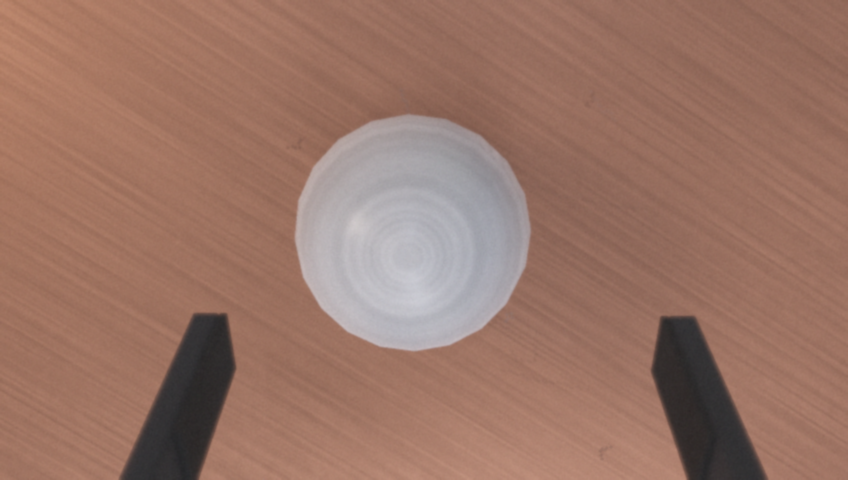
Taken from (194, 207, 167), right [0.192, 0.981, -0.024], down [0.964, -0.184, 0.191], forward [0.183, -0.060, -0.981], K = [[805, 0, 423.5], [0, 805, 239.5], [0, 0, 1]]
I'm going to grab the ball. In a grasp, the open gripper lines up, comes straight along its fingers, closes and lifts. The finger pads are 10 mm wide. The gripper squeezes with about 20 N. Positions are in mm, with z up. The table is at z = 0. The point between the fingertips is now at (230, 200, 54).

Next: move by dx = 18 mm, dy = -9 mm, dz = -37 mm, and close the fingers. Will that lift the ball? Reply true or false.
false

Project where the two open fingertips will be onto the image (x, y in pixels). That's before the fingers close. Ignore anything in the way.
(256, 374) and (572, 376)

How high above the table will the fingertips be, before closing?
17 mm
